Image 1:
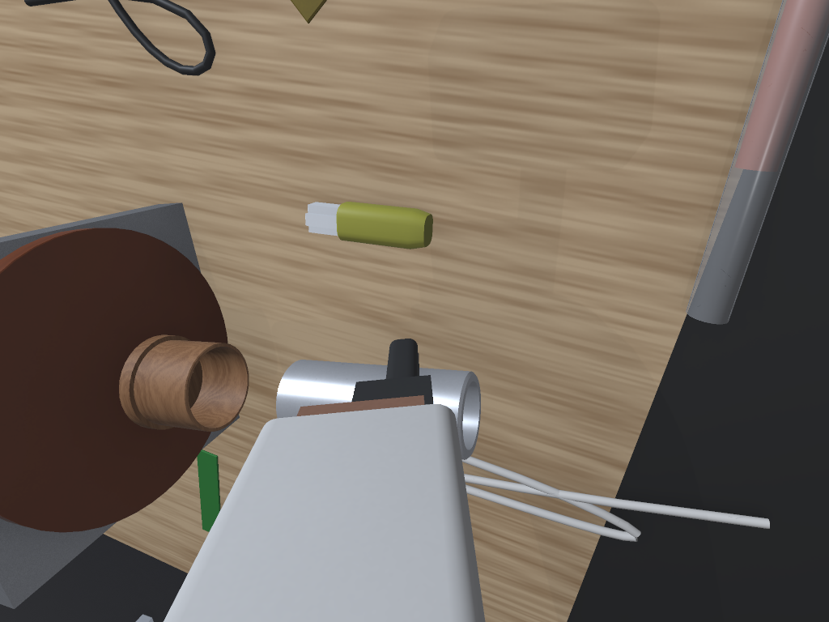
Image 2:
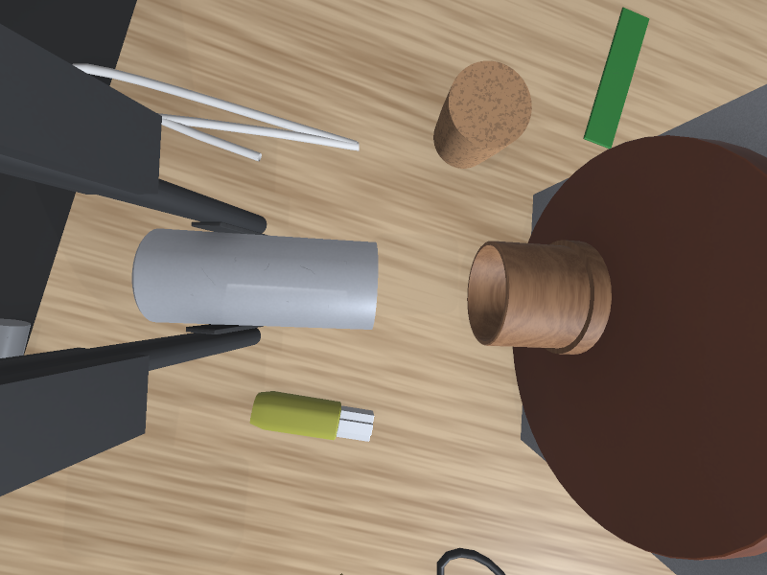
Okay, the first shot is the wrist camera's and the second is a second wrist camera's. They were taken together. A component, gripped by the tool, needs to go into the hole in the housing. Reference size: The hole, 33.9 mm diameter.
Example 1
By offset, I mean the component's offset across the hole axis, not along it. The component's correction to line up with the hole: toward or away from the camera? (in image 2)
Away
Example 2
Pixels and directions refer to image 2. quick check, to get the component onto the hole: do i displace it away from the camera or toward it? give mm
away from the camera, 1 mm
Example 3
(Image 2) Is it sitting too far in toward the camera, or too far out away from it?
Too far in toward the camera
